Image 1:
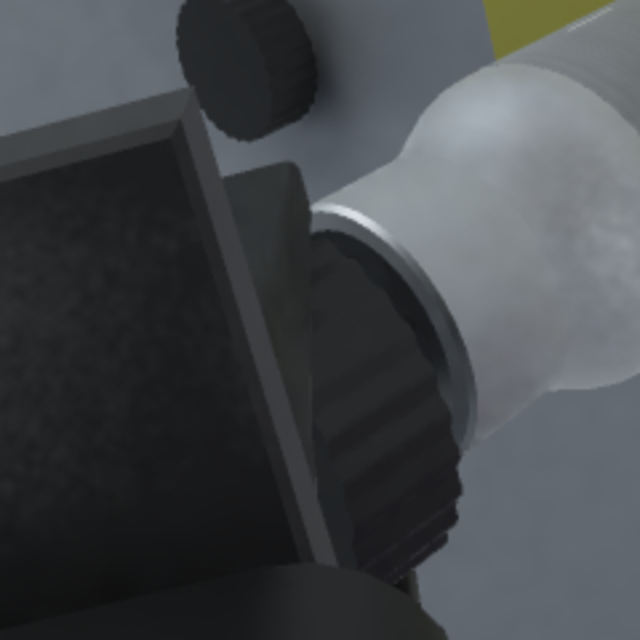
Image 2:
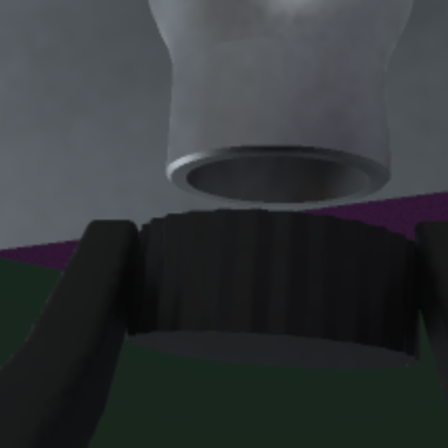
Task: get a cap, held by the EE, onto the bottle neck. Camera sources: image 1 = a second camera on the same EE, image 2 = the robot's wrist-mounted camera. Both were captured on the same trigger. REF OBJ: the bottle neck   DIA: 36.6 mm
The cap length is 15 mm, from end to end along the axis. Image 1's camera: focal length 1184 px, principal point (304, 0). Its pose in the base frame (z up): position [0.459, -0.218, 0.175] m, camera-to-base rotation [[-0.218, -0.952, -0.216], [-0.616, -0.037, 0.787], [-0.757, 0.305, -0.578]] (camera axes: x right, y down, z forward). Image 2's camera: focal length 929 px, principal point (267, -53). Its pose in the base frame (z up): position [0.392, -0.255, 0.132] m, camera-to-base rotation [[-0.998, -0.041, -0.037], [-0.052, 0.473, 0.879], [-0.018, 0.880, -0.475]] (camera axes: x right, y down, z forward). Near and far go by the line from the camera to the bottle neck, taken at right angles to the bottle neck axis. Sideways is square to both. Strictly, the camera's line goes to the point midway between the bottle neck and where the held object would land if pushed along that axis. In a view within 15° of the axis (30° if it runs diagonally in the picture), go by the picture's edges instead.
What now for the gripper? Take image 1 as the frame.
Tilt the cap's tail end 2 degrees toward the bottom of the picture and 2 degrees further from the camera, pivoting on its leading end. Shift the cap 3.0 mm toward the top of the picture and 4.6 mm further from the camera. Then slide it straight on.
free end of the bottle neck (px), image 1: (366, 337)
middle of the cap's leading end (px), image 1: (331, 390)
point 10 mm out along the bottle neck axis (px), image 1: (308, 375)
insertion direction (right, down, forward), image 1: [0.76, -0.30, 0.58]
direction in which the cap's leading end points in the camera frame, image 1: [0.76, -0.26, 0.60]
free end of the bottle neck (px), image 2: (278, 181)
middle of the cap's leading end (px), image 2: (278, 243)
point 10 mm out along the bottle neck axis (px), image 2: (277, 245)
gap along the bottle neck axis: 10.8 mm
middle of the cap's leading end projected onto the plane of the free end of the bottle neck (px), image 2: (279, 172)
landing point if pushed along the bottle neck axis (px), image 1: (395, 348)

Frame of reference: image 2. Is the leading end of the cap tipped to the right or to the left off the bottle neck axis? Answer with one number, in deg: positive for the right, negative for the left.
3

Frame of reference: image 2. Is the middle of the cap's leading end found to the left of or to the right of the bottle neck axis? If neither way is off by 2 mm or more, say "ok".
ok
